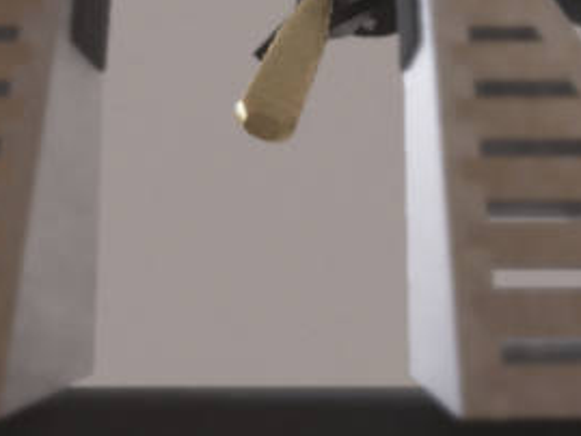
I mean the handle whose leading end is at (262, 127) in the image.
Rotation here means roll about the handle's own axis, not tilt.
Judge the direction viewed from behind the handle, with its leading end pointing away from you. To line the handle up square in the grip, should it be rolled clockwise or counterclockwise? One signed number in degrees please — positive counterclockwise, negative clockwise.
20
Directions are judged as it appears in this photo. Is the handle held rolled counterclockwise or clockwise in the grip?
counterclockwise
